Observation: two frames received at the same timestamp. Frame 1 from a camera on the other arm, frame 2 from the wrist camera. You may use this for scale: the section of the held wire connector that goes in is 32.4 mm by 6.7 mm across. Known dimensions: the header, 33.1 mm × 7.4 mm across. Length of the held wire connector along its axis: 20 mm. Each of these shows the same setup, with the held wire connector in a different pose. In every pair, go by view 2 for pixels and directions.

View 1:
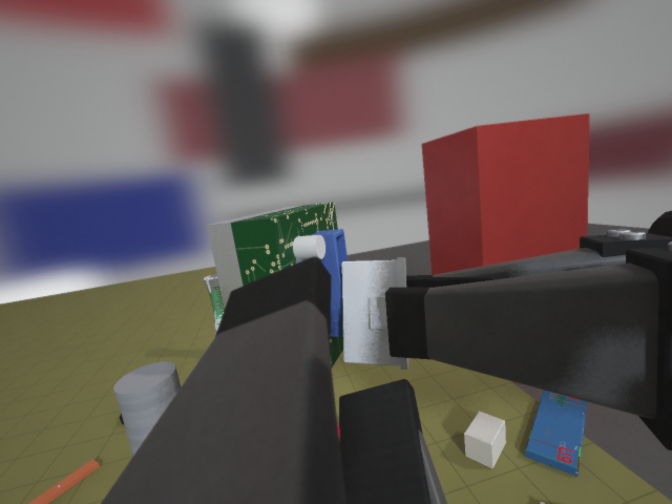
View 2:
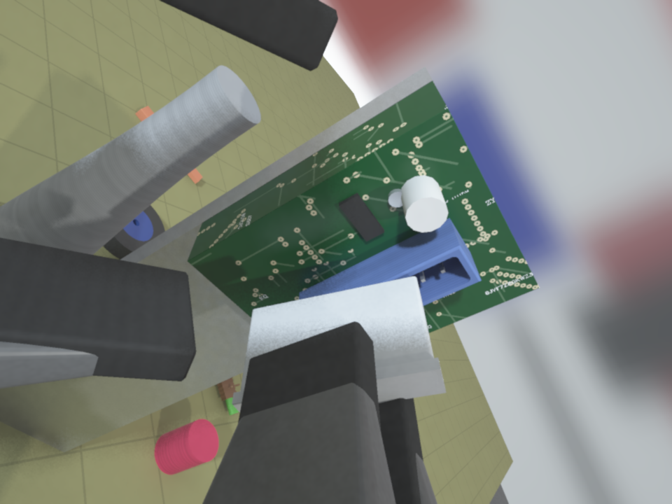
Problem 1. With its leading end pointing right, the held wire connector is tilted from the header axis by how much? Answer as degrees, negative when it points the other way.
0
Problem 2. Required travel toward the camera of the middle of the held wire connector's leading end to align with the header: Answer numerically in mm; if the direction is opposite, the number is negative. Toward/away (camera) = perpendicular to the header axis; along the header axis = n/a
-1.6
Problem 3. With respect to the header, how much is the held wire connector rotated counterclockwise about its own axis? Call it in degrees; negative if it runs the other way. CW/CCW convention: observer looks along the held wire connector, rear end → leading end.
-17

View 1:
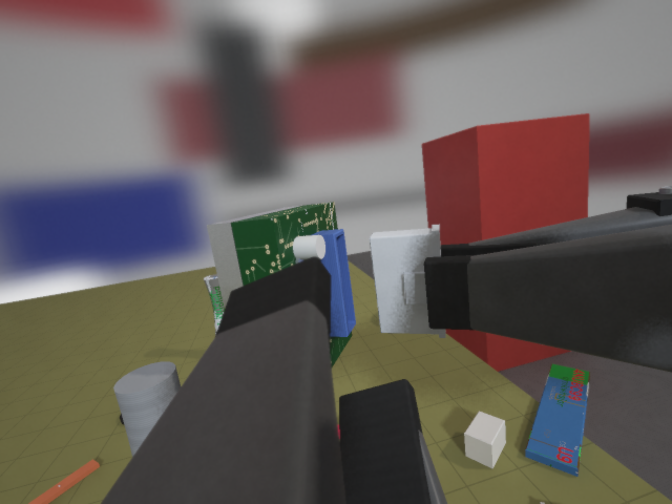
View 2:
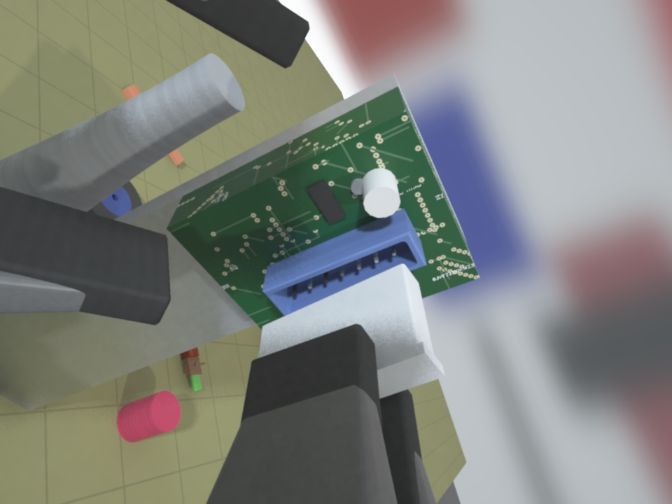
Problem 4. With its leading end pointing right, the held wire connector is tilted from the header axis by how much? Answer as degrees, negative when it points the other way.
-1
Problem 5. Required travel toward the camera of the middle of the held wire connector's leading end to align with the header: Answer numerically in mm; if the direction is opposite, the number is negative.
-4.0
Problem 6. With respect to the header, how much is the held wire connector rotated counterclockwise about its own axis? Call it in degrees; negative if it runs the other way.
5

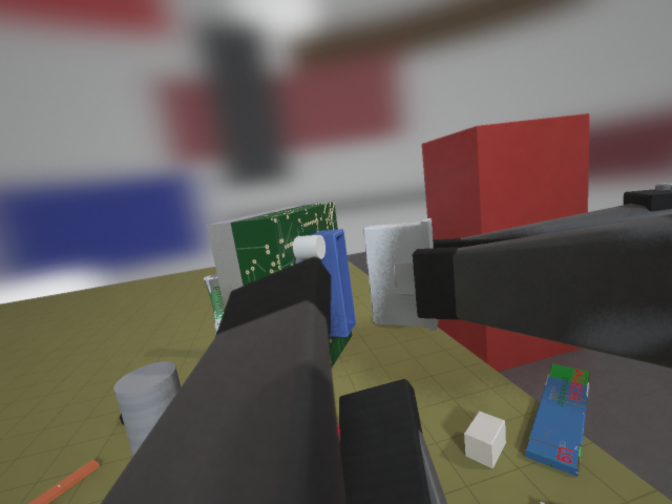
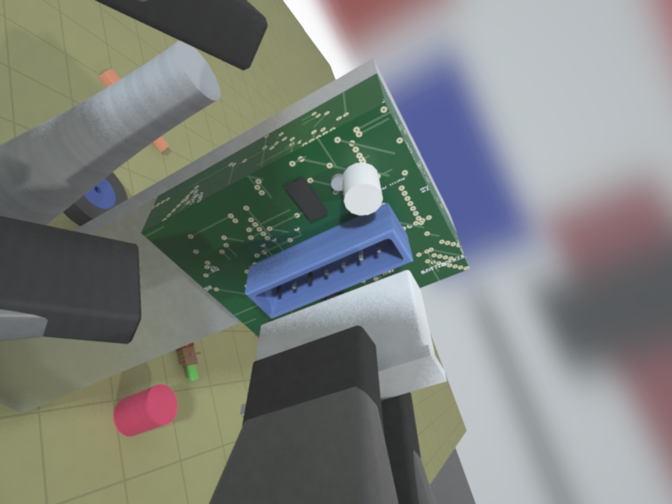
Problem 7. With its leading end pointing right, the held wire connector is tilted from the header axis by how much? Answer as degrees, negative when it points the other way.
2
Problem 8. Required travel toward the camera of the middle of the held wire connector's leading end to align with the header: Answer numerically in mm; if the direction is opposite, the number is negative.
-1.0
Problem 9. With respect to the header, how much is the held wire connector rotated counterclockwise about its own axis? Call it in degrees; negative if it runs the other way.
-2

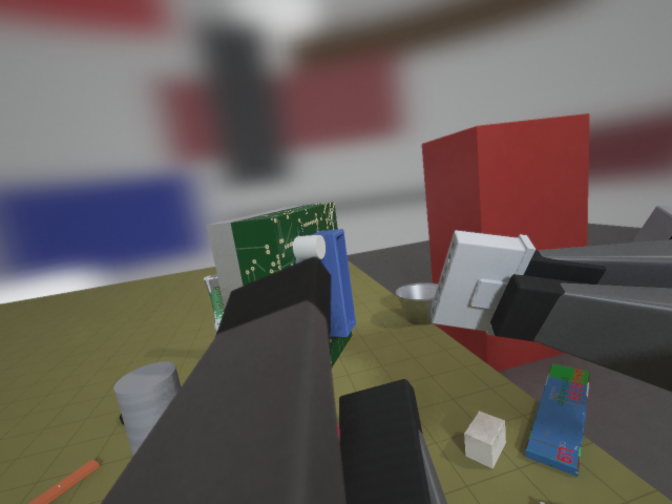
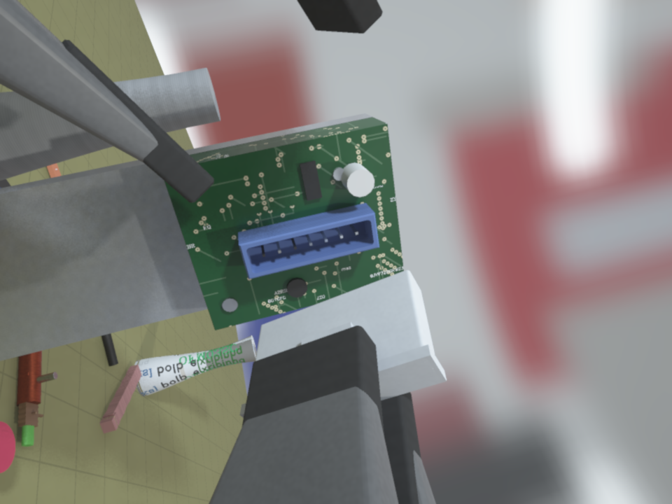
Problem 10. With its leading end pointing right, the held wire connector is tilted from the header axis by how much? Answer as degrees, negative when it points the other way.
16
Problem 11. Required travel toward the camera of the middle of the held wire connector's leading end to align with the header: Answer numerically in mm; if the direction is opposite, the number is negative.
0.1
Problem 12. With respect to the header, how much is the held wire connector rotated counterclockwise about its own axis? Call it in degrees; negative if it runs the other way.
20

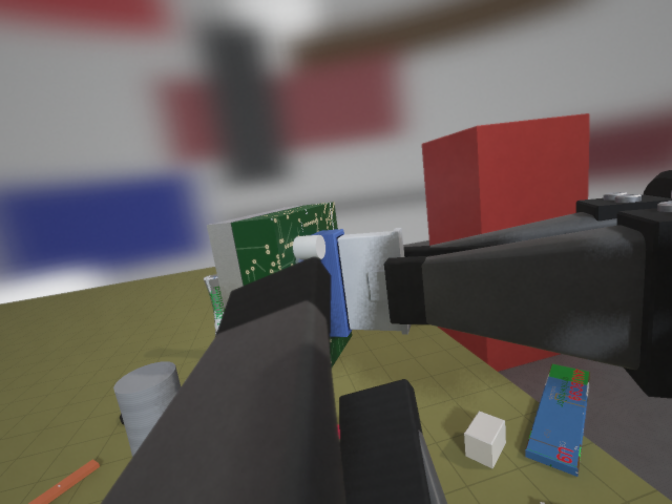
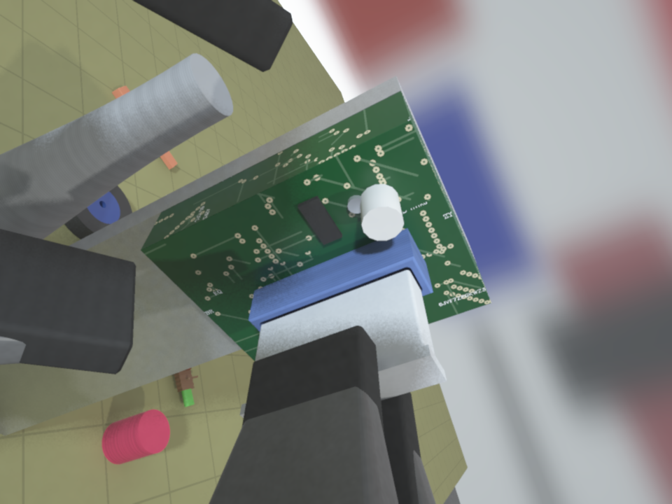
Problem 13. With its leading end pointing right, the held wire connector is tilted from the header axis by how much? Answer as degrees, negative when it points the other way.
0
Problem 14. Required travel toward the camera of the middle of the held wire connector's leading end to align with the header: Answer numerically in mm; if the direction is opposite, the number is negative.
0.0
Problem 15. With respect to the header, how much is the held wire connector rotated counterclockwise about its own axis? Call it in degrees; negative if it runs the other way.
0

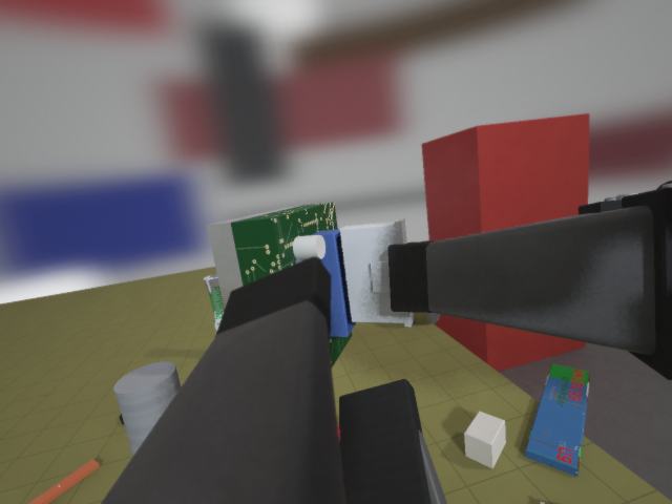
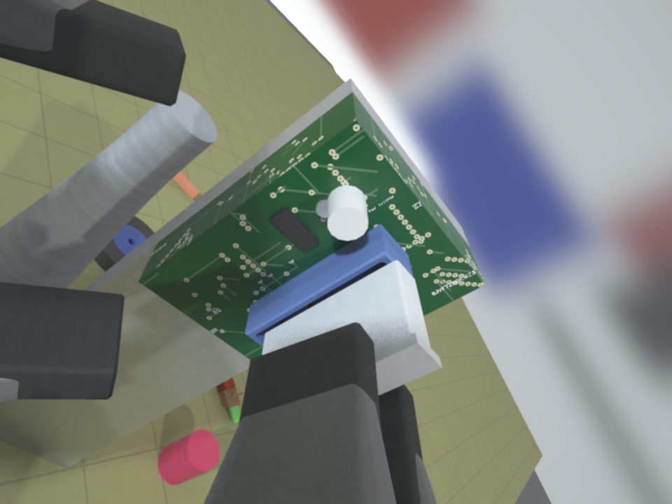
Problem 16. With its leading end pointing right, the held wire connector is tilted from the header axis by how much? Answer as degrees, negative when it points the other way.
0
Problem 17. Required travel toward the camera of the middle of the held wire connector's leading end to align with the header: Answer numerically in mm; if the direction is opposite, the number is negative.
-2.3
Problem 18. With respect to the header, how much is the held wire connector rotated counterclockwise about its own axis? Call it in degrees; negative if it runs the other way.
-1
